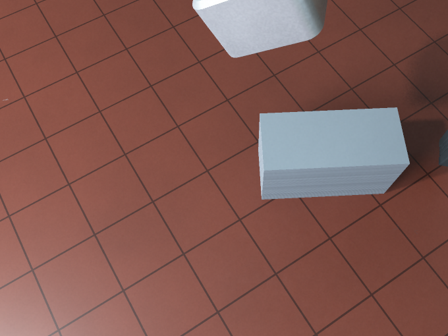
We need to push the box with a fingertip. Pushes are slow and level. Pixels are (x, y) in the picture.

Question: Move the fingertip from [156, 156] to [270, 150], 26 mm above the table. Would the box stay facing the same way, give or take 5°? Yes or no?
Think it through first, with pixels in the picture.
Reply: In the picture, it goes mostly right.
The center of mass is at [325, 156]. Projected to the push's height, it's at [328, 147].
The push's line passes through the center of mass.
Pushing right, through the center of mass, slides it with almost no turn.
Answer: Yes
